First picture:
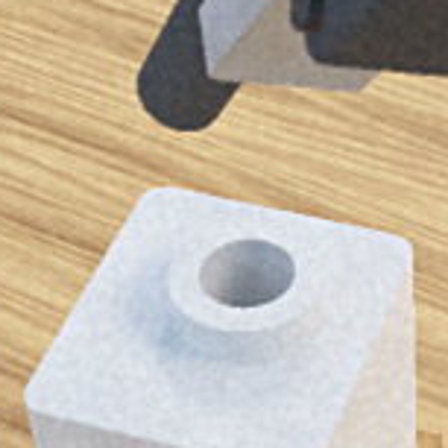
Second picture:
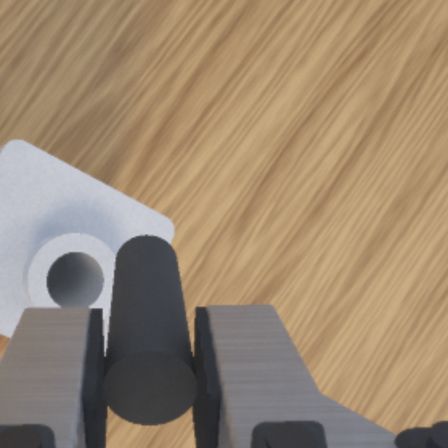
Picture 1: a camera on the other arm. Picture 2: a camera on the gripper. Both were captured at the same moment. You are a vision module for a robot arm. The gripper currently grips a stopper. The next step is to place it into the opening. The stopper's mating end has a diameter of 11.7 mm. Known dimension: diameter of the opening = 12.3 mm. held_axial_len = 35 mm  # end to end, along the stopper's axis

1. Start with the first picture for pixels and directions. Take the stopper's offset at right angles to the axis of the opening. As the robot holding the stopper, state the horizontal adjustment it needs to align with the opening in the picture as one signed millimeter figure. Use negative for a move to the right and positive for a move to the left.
-5.7 mm
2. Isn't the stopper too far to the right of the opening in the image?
No
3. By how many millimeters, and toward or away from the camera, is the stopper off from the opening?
6.8 mm away from the camera.
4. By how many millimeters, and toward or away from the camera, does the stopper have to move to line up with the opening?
6.8 mm toward the camera.
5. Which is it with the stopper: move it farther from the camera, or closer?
Move it closer to the camera, 6.8 mm.
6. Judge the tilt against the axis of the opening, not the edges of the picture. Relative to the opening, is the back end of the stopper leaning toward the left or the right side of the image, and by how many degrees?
Toward the right side, 23 degrees
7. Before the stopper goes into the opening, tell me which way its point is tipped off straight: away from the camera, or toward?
Away
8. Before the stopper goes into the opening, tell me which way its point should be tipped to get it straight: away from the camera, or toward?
Toward
